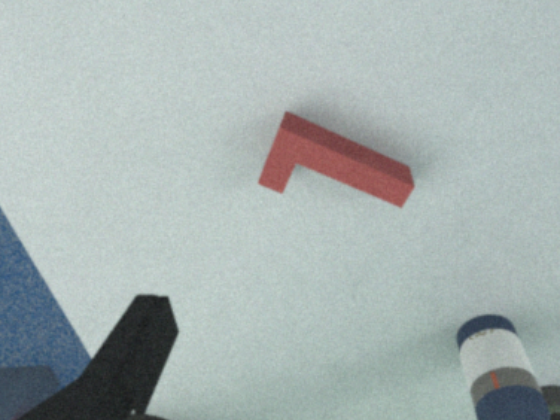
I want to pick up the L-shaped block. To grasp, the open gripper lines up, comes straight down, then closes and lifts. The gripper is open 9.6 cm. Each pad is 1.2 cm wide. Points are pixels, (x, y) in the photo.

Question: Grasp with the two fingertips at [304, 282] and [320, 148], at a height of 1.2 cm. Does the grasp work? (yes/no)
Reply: no
